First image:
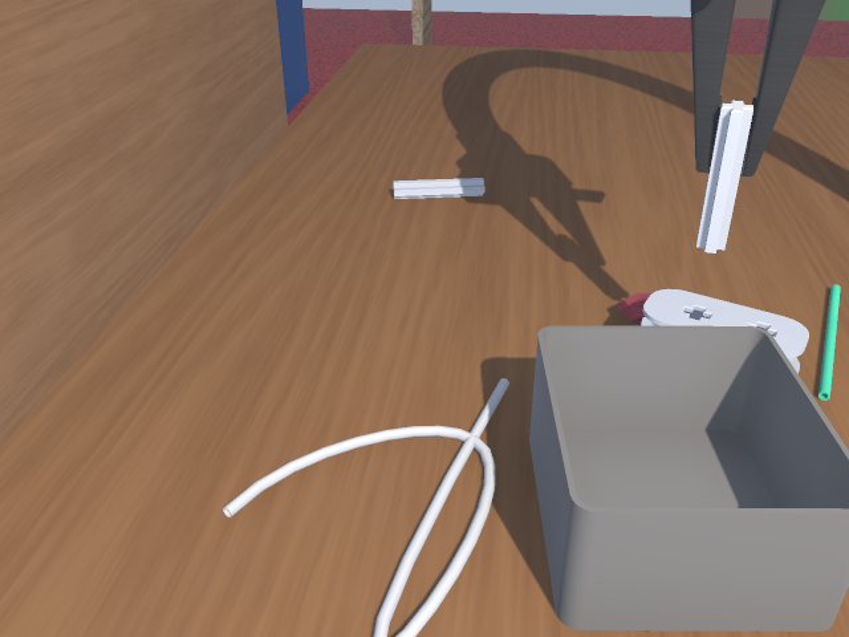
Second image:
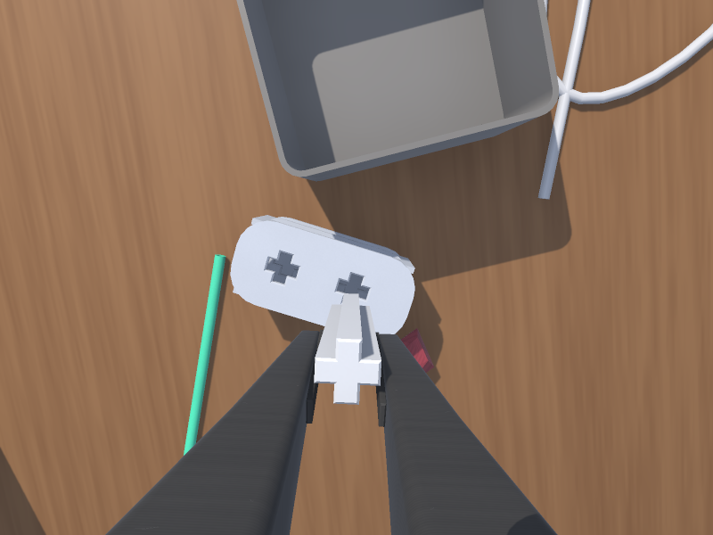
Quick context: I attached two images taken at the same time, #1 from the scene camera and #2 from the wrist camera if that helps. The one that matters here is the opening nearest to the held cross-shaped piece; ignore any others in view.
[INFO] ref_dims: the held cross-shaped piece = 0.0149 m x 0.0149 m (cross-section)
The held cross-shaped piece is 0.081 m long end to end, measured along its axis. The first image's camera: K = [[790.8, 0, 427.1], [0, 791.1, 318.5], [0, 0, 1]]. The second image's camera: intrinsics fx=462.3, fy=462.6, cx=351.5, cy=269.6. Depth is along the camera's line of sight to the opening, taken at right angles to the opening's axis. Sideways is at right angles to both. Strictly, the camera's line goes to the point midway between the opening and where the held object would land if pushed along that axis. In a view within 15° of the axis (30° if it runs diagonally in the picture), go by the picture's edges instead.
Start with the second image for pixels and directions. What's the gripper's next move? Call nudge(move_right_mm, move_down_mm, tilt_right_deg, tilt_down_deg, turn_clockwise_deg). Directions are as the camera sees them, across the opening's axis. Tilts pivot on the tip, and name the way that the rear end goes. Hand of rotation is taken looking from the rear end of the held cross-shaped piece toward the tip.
nudge(0.0, 0.0, -1, 5, 15)

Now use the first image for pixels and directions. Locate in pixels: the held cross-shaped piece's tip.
[710, 246]

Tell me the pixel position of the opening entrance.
[696, 312]

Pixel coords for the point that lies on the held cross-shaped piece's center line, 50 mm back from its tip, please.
[726, 163]

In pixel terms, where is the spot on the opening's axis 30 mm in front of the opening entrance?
[706, 266]

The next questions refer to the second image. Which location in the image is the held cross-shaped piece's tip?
[350, 312]

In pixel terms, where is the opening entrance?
[352, 290]

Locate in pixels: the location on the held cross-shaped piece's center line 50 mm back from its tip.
[349, 340]

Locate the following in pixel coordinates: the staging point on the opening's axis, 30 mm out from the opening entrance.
[351, 304]

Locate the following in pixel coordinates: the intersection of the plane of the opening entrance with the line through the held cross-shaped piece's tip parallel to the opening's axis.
[352, 290]

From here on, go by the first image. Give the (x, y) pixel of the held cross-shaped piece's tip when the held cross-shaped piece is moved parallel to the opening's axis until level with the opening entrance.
[696, 312]
